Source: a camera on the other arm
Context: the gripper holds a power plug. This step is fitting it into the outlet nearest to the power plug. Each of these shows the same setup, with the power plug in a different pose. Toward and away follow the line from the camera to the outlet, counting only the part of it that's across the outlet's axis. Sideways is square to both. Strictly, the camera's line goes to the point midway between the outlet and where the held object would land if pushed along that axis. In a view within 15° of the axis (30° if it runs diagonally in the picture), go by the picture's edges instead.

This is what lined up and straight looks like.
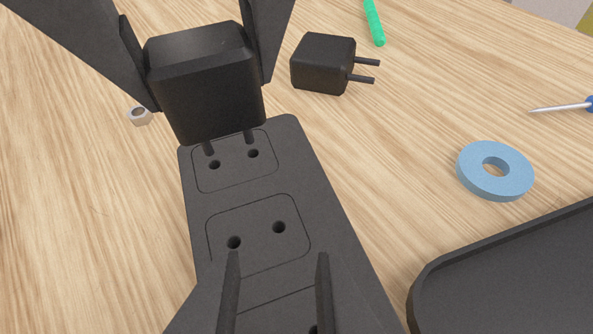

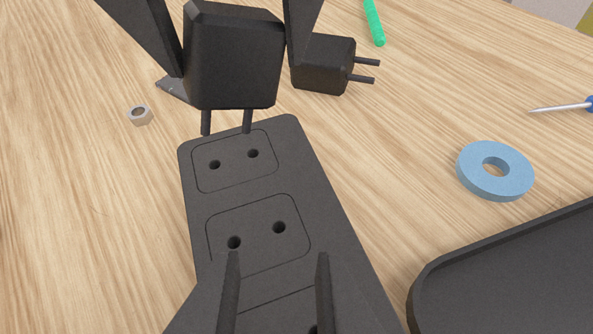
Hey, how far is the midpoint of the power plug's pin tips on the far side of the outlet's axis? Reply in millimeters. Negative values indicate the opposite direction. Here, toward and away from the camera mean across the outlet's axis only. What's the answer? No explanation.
6.0
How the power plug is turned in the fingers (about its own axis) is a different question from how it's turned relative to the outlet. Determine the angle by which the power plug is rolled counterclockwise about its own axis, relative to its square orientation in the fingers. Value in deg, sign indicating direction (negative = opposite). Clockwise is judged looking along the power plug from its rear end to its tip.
20
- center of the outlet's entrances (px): (233, 158)
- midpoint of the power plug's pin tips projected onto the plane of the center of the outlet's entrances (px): (231, 150)
